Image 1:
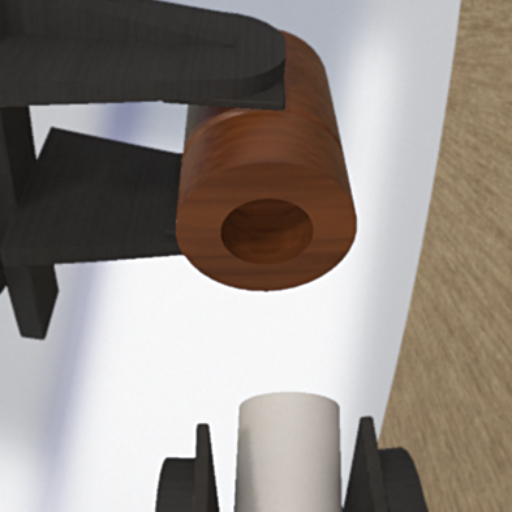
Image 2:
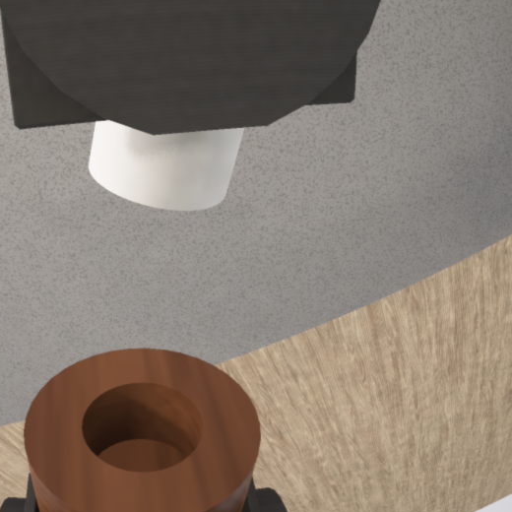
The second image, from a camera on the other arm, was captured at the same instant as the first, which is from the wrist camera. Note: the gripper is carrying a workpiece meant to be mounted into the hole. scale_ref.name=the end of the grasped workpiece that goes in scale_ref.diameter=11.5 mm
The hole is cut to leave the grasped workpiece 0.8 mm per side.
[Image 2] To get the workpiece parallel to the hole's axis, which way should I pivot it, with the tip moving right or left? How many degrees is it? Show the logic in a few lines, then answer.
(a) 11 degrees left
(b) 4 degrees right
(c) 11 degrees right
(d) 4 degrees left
Tip at [158, 175]
10 mm back along its center line: [184, 56]
If it were straight, that would be at [159, 53]
The difference has a component of 24.8 px right
At about 13.22 px/mm, that's 24.8 / 13.22 = 1.9 mm
Its back end leans asin(1.9 / 10) = 11° that way, so its tip points left
=> c
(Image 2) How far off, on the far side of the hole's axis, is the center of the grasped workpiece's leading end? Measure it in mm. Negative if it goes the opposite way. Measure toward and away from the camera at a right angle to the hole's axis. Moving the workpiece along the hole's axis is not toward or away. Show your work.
Image 2: tip at [158, 175], hole at [142, 424]
Image 1: tip at [289, 409], hole at [267, 233]
Let g be the gap along the axis, d the offset away from image 2's camera, and s the offset to the right in image 2
s ≈ 0.9 mm
In image 2 it looks 19.6 mm out along the axis: 0.65 g + 0.76 d - 0.01 s = 19.6
In image 1 it looks 1.4 mm across the axis (right is positive): 0.98 d - 0.2 s = 1.4
Solving: g = 28.3 mm, d = 1.6 mm
=> 1.6
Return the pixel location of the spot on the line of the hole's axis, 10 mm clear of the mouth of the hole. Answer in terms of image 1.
[270, 286]
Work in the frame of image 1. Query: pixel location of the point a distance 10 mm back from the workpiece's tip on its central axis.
[288, 491]
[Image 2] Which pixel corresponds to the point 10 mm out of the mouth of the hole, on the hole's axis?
[144, 358]
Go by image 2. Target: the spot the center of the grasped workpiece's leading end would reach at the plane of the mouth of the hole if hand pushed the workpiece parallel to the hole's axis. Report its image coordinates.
[151, 413]
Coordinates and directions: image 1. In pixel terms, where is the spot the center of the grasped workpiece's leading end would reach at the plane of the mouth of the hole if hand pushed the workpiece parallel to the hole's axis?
[277, 238]
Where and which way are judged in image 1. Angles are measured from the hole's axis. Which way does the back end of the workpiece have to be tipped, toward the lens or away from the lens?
Toward the lens
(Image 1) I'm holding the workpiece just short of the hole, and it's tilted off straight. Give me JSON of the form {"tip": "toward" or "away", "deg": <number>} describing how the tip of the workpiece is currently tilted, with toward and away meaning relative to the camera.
{"tip": "toward", "deg": 10}
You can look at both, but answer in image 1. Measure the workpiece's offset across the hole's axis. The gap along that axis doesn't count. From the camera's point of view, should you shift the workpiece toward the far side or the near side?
The near side
